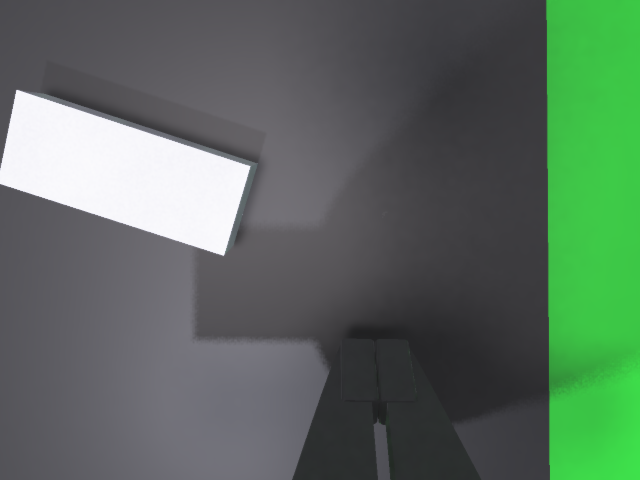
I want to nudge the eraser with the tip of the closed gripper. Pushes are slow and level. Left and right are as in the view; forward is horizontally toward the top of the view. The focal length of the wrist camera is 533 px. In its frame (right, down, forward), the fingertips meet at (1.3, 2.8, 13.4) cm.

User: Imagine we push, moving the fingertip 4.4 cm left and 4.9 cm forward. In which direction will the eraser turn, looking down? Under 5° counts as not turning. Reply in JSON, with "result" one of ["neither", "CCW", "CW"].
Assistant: {"result": "CCW"}

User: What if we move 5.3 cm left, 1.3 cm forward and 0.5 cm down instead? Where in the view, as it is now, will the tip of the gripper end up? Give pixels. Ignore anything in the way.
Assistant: (168, 291)

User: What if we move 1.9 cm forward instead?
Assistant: (375, 277)

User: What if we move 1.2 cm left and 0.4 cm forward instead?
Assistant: (326, 337)

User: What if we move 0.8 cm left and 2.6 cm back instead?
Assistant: (342, 445)
